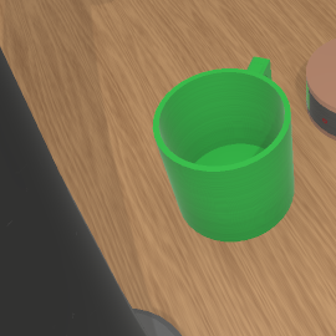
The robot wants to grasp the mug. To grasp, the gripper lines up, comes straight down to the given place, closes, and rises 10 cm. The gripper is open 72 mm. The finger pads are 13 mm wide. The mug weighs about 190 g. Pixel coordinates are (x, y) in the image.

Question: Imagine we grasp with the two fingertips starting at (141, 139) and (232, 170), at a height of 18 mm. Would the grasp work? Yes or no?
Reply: Yes
